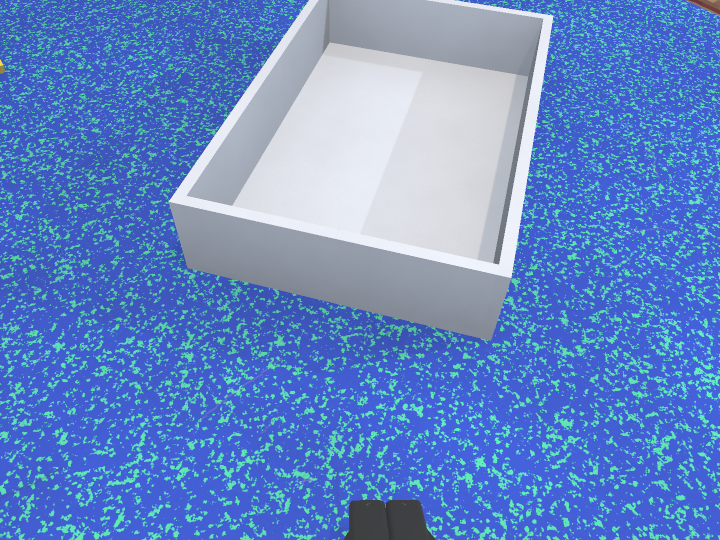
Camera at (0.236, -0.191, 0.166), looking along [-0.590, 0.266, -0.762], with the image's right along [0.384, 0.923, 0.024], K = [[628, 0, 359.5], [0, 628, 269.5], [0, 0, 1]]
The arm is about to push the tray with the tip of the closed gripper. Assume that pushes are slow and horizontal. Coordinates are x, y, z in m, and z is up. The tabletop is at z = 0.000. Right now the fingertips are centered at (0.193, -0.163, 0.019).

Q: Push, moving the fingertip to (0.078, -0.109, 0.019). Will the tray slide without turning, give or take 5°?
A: Yes.
